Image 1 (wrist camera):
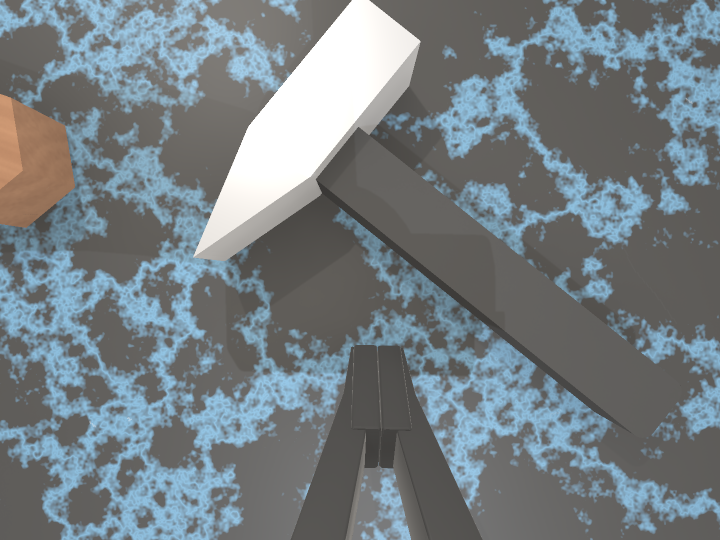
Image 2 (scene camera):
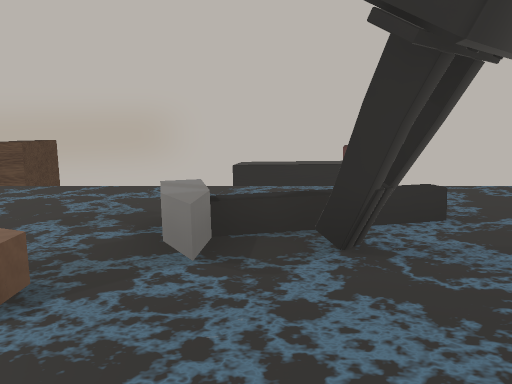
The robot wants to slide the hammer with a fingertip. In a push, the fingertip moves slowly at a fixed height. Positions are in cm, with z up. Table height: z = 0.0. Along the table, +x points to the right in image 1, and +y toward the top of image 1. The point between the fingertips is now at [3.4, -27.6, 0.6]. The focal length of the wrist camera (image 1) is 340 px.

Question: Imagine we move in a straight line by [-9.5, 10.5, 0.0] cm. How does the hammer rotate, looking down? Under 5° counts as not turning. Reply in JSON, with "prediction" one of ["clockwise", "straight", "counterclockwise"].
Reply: {"prediction": "clockwise"}

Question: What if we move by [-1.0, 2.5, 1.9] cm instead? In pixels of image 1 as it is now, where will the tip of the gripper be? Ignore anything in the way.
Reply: [351, 312]
